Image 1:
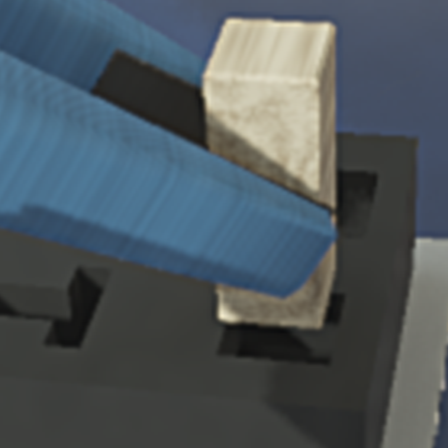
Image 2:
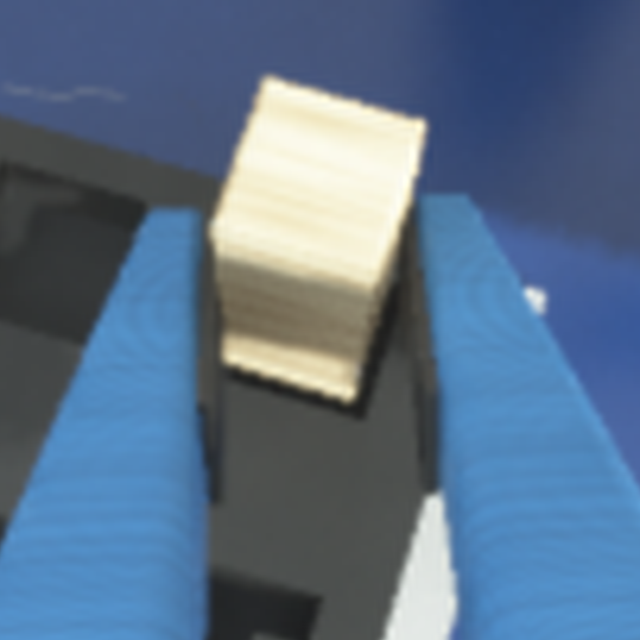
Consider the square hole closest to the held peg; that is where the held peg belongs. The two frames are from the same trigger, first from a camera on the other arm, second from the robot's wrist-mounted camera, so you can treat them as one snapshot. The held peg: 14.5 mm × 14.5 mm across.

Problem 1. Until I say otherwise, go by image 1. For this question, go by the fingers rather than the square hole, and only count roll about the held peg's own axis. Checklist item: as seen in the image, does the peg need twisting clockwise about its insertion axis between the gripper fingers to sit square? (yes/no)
No
